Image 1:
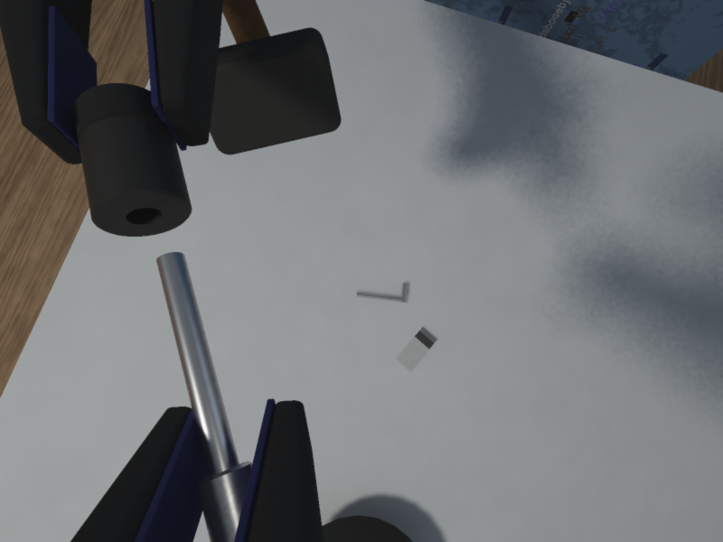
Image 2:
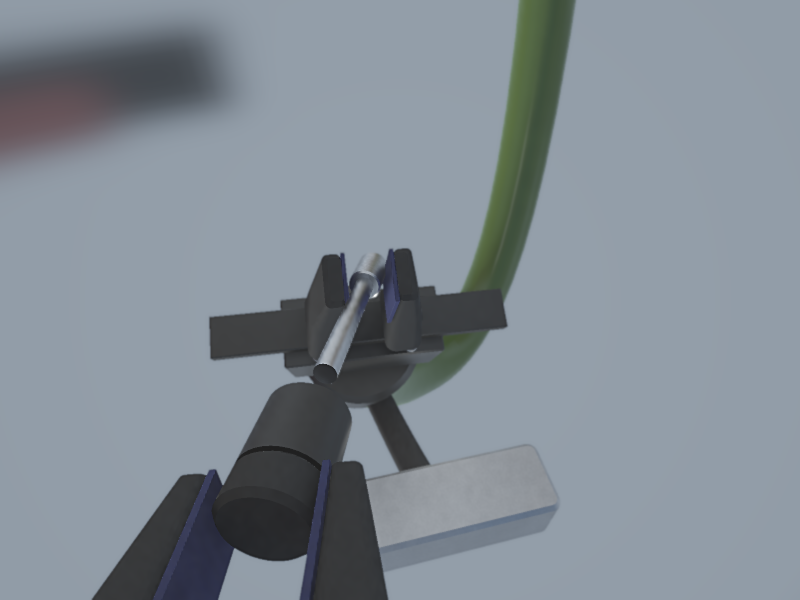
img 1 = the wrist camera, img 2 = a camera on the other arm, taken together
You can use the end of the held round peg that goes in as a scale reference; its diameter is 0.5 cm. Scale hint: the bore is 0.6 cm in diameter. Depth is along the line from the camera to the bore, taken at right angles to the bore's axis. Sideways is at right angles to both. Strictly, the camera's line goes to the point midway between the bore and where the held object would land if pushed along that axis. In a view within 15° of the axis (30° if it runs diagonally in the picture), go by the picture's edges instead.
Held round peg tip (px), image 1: (170, 258)

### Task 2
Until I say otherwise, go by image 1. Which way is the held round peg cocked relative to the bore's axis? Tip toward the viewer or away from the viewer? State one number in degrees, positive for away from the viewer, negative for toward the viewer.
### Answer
1
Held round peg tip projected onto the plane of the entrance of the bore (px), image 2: (314, 399)
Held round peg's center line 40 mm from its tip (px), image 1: (226, 479)
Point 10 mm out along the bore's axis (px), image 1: (154, 266)
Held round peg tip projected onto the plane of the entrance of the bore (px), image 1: (162, 222)
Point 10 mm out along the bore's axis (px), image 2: (322, 381)

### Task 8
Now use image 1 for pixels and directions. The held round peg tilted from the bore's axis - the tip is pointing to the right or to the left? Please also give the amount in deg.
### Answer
Left, 1°

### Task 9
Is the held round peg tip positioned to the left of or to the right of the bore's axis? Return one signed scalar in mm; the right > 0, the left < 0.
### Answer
2.8
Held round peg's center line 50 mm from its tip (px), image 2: (372, 267)
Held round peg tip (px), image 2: (325, 373)
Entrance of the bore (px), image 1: (144, 216)
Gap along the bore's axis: 7.7 mm
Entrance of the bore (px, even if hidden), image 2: (309, 415)

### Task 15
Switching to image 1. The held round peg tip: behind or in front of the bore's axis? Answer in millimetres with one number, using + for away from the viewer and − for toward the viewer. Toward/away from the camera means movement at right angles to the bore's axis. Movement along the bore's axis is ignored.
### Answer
3.0

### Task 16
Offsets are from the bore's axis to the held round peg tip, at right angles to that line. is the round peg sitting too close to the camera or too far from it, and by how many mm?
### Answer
too far from the camera, 3.0 mm
